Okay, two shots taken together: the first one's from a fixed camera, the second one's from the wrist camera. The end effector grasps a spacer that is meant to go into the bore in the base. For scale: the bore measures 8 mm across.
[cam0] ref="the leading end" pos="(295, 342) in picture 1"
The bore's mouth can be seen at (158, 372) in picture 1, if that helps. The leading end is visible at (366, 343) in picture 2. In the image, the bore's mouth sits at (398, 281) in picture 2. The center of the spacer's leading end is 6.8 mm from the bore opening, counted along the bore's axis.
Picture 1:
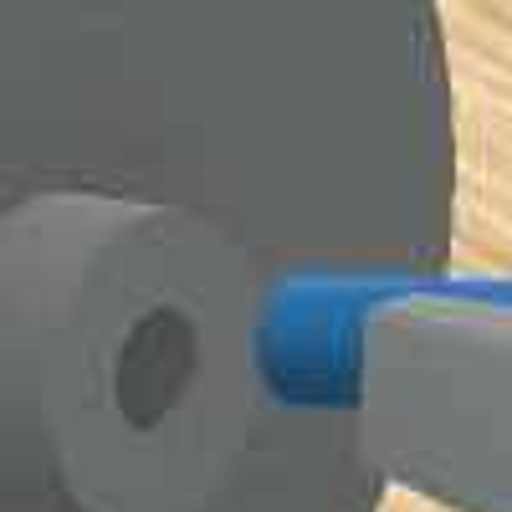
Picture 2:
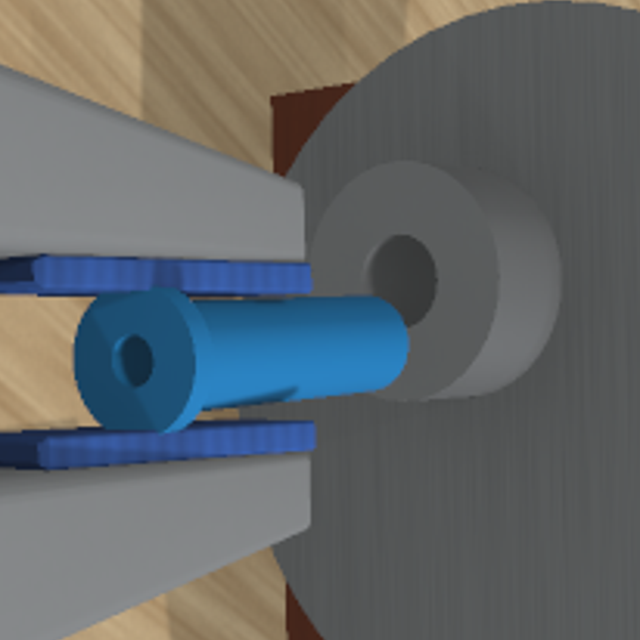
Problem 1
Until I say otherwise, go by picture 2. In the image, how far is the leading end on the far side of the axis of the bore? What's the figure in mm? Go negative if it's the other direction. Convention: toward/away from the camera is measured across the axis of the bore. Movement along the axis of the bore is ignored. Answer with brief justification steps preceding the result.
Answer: Picture 2: leading end at (366, 343), bore at (398, 281)
Picture 1: leading end at (295, 342), bore at (158, 372)
Let g be the gap along the axis, d the offset away from picture 2's camera, and s the offset downward in picture 2
s ≈ 5.1 mm
In picture 2 it looks 2.5 mm out along the axis: 0.61 g + 0.79 d - 0.02 s = 2.5
In picture 1 it looks -3.3 mm across the axis (down is positive): 0.96 d - 0.28 s = -3.3
Solving: g = 6.8 mm, d = -2.0 mm
Final answer: -2.0
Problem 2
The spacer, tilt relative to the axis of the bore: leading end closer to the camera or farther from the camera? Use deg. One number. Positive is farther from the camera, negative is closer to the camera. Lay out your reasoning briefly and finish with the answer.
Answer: If it were straight, the spacer would be seen about 39° from end-on
It's seen about 32° from end-on
Its back end leans 39 - 32 = 7° closer to the camera, so its leading end points farther from the camera
Final answer: 7
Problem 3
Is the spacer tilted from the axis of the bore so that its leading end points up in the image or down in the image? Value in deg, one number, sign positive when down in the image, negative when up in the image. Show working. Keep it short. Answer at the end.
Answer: Leading end at (366, 343)
20 mm back along its center line: (218, 354)
If it were straight, that would be at (192, 348)
The difference has a component of 5.5 px down in the image
At about 13.98 px/mm, that's 5.5 / 13.98 = 0.4 mm
Its back end leans asin(0.4 / 20) = 1° that way, so its leading end points up in the image
Final answer: -1
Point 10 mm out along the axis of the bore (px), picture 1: (284, 394)
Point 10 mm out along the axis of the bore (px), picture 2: (322, 280)
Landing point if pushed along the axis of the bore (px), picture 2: (417, 341)
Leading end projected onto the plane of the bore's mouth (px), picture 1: (211, 328)
